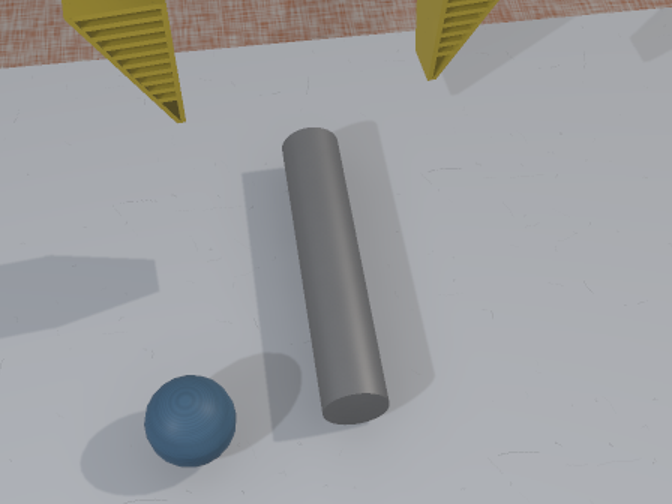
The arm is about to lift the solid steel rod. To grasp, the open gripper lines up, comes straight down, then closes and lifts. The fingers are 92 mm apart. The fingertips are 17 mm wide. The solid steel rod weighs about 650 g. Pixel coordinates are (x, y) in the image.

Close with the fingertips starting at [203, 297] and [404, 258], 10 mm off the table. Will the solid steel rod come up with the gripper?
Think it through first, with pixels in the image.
Way in: clear.
The fingers overlap it by 18 mm from their tips.
Width at the pads: 27 mm
Once gripped, the pads press on it head-on.
Weight: about 650 g
Center of mass: [330, 265], 1 mm horizontally from the middle of where it's gripped
The pads can hold that.
Answer: Yes
